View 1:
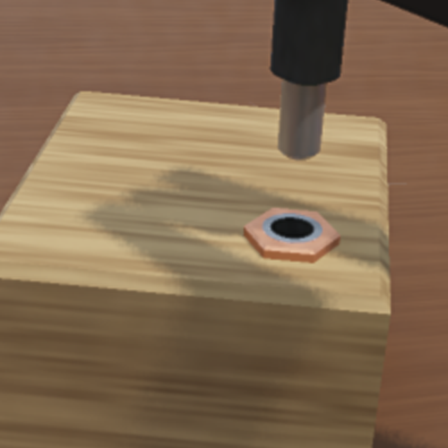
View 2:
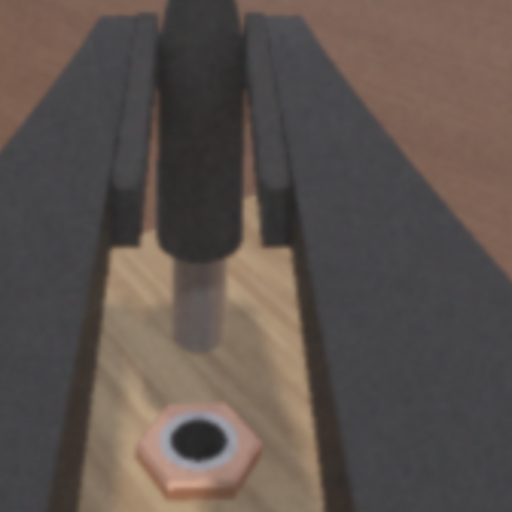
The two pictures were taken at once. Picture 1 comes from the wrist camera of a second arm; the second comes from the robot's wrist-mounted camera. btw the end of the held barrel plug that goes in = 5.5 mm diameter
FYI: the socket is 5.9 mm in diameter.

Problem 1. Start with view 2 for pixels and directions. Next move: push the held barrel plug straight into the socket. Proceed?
Yes. It's lined up and straight, so push it straight in.
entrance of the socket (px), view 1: (292, 228)
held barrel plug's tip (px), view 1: (298, 153)
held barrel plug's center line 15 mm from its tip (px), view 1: (308, 39)
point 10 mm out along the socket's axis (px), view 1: (297, 159)
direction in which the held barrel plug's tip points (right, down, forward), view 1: [-0.08, 0.85, 0.53]
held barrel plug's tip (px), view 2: (199, 341)
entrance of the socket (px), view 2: (198, 440)
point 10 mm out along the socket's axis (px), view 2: (198, 348)
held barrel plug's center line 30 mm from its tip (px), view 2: (201, 52)
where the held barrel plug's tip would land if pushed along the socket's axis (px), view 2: (199, 440)
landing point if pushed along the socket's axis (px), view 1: (292, 228)
